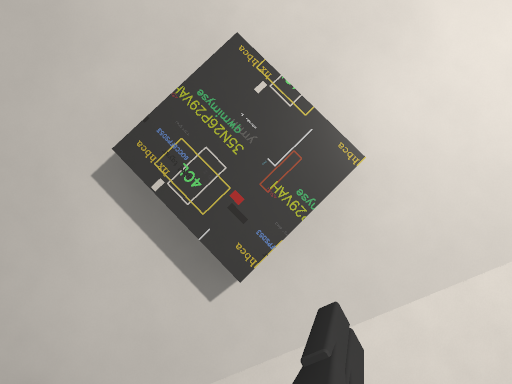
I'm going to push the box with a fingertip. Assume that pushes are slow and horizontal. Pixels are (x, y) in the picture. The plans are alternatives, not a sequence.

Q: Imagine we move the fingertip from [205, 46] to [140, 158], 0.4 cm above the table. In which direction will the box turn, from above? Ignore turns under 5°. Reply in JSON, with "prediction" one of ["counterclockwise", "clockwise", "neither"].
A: {"prediction": "counterclockwise"}

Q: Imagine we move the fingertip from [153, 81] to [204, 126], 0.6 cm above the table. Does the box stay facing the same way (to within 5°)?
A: Yes.

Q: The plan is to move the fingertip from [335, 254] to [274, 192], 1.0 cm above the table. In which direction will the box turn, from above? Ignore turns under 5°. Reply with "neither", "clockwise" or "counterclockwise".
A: neither

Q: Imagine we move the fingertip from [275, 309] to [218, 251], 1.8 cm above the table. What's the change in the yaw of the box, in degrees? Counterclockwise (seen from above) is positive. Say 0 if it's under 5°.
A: -17

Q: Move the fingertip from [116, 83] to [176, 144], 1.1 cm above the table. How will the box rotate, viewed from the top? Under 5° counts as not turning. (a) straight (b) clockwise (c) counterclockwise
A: c

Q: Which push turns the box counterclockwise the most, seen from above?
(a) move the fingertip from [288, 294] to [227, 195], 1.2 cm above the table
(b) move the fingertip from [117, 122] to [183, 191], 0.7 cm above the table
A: (b)

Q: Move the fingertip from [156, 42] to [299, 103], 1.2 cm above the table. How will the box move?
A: It slides, and turns clockwise by about 40° (seen from above).

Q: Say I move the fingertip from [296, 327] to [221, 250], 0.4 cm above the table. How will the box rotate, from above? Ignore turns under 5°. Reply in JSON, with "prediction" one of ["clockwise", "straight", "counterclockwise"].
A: {"prediction": "clockwise"}

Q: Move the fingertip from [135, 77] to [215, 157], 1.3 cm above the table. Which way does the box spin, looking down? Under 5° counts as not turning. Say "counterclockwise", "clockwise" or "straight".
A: counterclockwise
